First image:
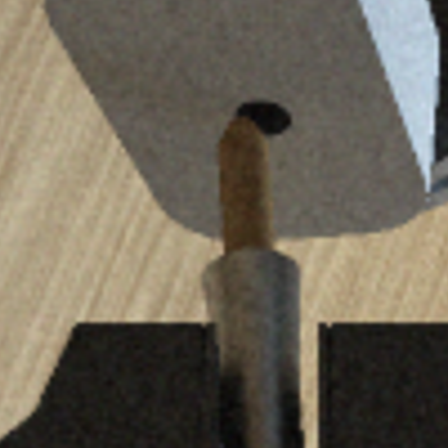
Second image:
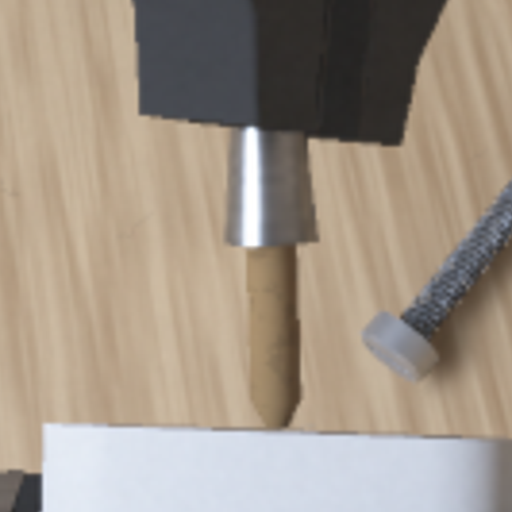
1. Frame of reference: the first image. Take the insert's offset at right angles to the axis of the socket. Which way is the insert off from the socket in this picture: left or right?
left
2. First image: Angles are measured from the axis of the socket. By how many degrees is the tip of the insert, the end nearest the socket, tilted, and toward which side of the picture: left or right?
10° to the left
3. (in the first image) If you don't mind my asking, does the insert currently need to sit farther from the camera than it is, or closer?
closer
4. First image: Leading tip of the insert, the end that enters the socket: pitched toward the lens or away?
Away
